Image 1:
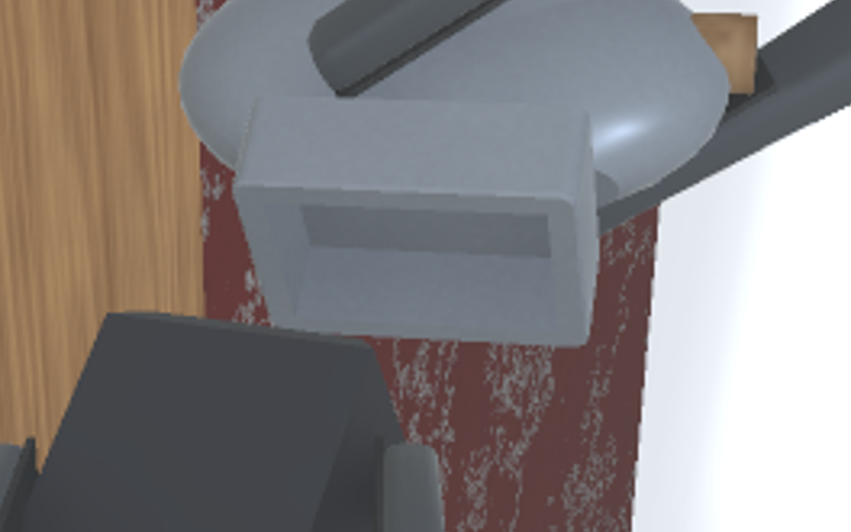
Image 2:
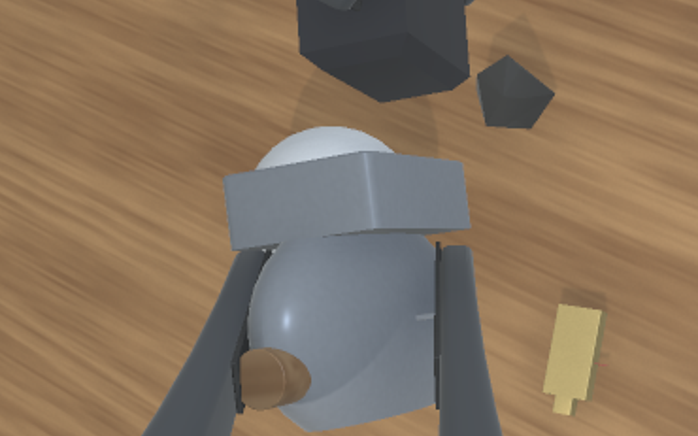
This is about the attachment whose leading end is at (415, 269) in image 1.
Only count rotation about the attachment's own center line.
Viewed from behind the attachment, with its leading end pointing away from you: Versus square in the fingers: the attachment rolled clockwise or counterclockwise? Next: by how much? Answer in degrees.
counterclockwise, 24.3°
